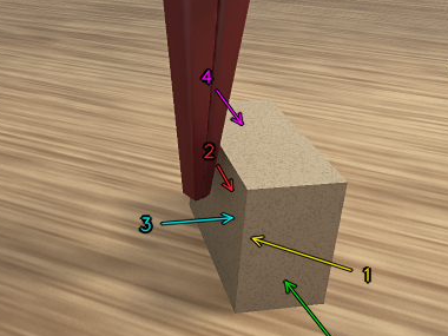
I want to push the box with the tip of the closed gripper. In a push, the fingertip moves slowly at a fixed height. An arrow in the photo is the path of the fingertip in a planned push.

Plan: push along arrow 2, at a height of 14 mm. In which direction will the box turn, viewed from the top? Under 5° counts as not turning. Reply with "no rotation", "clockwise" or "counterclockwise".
no rotation
